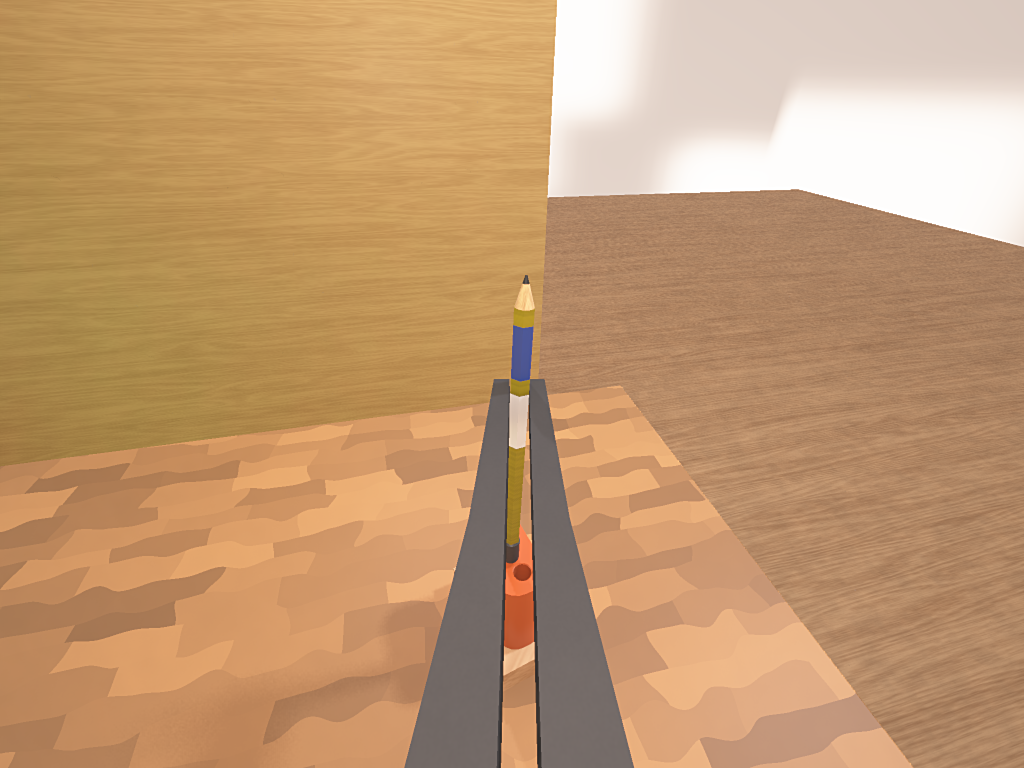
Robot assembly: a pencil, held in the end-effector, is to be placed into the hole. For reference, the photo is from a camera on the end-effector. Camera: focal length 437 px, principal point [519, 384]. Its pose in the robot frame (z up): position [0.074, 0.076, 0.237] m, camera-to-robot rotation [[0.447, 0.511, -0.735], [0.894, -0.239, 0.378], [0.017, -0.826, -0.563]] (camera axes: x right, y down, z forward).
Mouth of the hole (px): [522, 571]
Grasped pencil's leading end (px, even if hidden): [510, 557]
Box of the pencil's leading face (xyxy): [504, 552, 516, 563]
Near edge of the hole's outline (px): [522, 580]
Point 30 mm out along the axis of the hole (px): [523, 527]
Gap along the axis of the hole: 2 mm
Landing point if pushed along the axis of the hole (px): [510, 559]
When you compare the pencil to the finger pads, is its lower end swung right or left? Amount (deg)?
Left, 3 deg
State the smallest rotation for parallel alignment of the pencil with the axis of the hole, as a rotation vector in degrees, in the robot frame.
[4, 3, 0]
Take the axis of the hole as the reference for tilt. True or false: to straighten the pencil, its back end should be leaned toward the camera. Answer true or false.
true
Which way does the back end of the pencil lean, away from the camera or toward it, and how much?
Away from the camera, 4 degrees.
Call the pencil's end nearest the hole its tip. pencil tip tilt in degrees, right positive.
-2
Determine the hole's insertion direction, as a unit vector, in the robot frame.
[0.00, 0.00, -1.00]
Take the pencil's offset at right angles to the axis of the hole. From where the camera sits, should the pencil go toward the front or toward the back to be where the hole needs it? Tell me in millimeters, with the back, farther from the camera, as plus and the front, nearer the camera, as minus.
-6 mm
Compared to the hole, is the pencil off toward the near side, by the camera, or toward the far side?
Toward the far side, 6 mm.
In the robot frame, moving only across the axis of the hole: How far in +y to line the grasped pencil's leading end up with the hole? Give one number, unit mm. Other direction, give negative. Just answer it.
2
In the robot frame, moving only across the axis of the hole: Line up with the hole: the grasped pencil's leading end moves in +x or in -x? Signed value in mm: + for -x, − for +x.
-8
